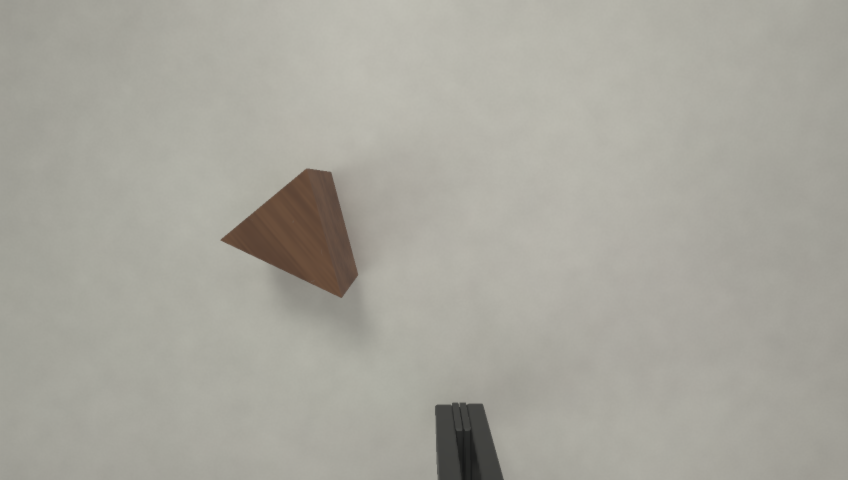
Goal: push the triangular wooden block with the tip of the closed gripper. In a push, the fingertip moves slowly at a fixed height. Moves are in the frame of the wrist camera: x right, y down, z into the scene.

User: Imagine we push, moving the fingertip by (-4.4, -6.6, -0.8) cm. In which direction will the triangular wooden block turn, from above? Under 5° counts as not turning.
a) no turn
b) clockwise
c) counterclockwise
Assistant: c
